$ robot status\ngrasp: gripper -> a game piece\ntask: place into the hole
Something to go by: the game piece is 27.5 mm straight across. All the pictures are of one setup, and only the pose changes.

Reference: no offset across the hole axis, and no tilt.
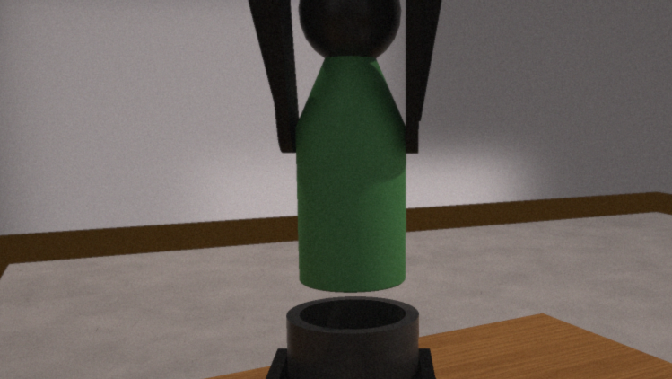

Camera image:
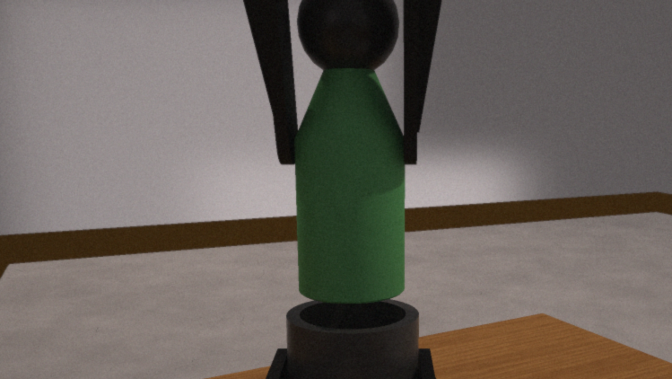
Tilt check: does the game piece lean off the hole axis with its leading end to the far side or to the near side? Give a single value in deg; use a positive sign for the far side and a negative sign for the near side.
0
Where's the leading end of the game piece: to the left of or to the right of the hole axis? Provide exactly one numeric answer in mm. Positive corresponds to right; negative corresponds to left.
-0.2
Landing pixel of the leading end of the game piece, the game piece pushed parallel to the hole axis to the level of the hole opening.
(352, 313)
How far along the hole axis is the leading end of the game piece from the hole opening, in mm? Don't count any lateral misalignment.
6.2 mm

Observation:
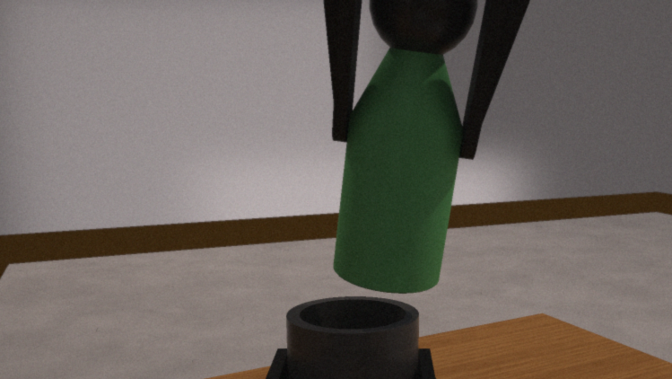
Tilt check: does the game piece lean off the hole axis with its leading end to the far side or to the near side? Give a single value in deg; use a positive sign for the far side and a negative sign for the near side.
7
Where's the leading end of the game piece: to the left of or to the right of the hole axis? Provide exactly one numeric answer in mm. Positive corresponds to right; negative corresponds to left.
8.7
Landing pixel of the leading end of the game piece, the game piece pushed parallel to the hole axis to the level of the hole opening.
(385, 314)
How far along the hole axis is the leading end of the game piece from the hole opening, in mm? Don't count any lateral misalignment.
10.8 mm

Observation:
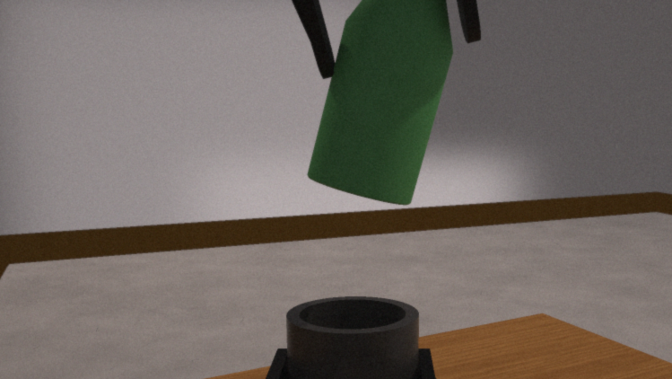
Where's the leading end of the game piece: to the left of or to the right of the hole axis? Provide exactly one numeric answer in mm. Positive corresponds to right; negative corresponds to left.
1.8
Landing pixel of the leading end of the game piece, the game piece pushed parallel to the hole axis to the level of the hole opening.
(359, 310)
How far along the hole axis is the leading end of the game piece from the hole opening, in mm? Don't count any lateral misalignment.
32.0 mm

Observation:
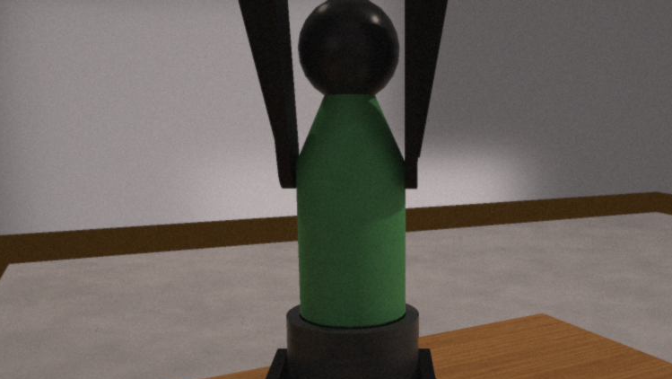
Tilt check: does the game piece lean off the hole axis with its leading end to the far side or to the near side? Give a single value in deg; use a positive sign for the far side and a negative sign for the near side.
0
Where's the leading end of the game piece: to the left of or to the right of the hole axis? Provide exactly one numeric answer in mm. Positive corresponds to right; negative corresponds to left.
0.1
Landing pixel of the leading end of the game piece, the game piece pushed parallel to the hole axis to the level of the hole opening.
(353, 313)
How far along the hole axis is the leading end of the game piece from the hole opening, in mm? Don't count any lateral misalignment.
0.2 mm

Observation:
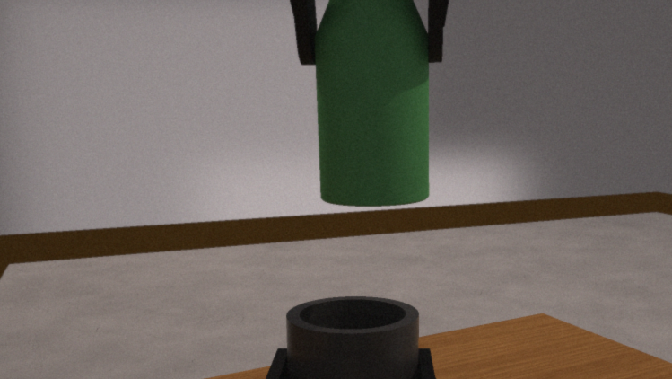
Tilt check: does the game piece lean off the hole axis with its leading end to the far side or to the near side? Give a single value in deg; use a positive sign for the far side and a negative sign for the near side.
2
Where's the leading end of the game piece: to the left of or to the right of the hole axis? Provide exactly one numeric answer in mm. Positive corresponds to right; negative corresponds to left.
5.9
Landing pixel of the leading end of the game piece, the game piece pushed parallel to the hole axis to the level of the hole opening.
(375, 312)
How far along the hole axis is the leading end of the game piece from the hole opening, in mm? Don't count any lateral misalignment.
30.2 mm

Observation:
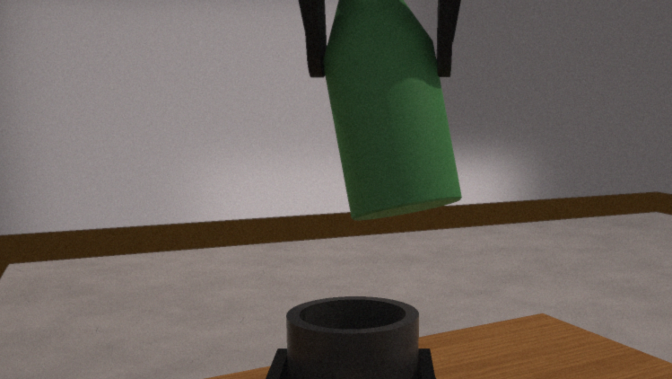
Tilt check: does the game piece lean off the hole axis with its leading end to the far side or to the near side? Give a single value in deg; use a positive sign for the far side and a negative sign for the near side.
-12
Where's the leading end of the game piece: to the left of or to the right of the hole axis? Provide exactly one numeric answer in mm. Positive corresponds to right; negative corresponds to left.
13.7
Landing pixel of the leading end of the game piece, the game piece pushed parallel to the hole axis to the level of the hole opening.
(406, 320)
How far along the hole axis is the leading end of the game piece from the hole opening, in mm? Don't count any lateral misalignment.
28.0 mm

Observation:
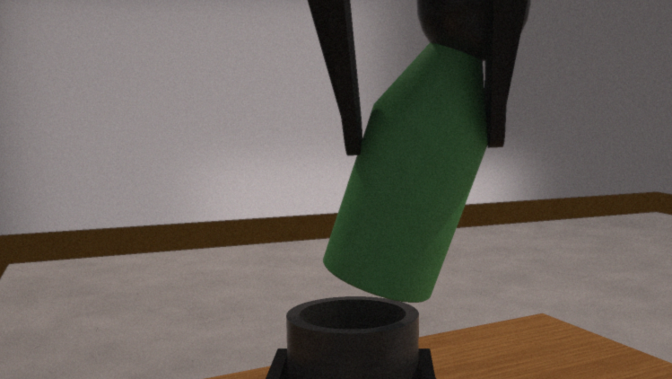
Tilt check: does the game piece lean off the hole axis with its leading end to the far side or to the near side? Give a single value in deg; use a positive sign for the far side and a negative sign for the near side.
4
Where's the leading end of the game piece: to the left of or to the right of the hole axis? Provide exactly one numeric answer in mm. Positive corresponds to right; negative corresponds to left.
6.0
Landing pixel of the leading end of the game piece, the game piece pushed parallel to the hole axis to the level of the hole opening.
(376, 326)
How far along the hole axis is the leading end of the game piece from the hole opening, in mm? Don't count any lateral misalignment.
12.0 mm
